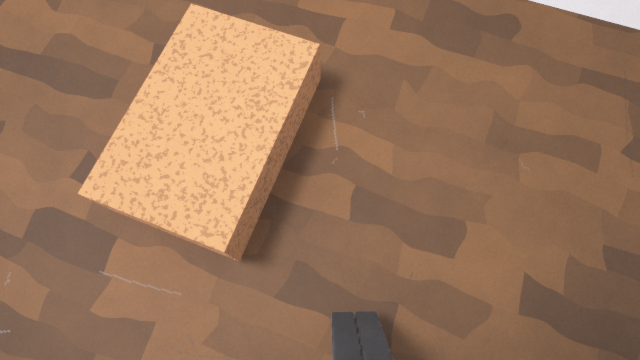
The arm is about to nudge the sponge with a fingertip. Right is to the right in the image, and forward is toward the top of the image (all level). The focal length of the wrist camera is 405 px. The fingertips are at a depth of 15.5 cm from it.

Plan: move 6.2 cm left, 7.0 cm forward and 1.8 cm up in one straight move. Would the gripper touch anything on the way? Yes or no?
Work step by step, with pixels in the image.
Path of the gripper's tip: (354, 338) to (195, 152)
Height above the table: 0.6 cm to 2.4 cm
After 5.1 cm, a finger hits the sponge at (245, 213).
Answer: Yes
